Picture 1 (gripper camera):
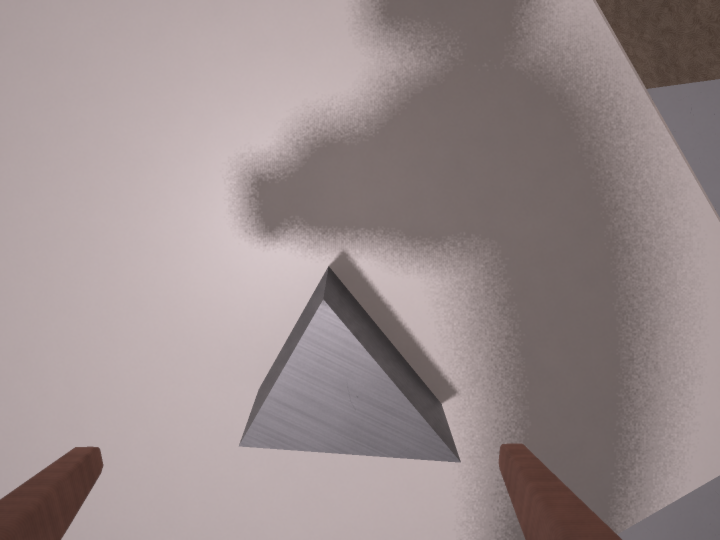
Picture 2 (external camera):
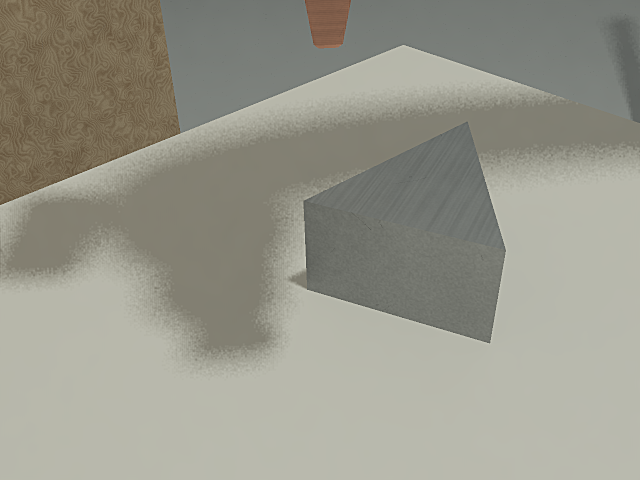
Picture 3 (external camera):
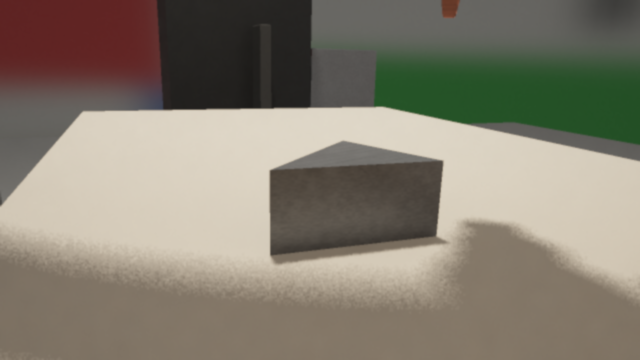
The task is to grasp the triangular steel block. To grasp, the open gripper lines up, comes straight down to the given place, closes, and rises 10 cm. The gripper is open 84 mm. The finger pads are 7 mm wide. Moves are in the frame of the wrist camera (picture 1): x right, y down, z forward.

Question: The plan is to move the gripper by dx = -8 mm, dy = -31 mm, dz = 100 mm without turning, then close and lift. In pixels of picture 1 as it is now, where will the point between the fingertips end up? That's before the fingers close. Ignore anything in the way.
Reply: [314, 289]

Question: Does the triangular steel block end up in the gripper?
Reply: No
